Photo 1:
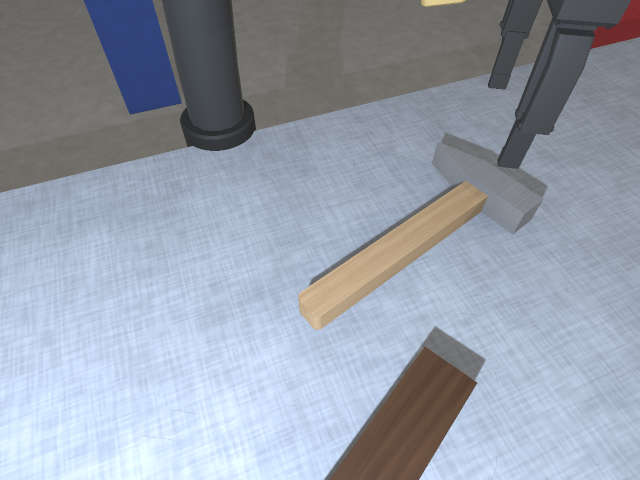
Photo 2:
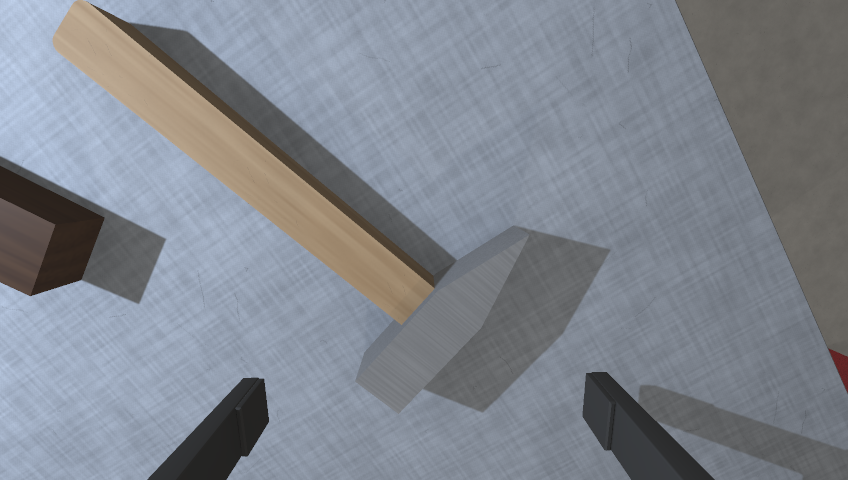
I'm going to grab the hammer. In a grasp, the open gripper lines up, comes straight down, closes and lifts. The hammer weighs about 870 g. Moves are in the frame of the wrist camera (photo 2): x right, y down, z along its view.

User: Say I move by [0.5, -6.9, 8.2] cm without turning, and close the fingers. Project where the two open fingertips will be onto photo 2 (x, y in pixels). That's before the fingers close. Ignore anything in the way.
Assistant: [341, 213] and [525, 210]

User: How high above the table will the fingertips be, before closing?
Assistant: 0.9 cm

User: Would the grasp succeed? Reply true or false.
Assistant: false

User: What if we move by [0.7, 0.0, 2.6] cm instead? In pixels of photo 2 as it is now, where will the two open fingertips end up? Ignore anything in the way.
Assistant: [313, 369] and [571, 365]

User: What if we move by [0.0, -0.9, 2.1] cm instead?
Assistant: [292, 352] and [558, 348]

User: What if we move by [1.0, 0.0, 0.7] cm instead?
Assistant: [303, 390] and [601, 385]

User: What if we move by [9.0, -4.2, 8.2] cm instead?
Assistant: [489, 260] and [673, 257]

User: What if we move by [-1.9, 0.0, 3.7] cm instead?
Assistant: [263, 360] and [503, 357]

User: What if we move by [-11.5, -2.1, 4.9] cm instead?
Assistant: [73, 308] and [295, 304]

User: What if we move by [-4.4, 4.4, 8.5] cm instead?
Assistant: [258, 407] and [440, 404]
